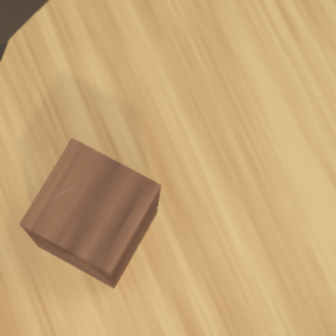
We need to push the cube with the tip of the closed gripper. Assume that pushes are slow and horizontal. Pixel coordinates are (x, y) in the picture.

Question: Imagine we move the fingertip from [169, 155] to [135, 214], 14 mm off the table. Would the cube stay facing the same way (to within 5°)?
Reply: No.
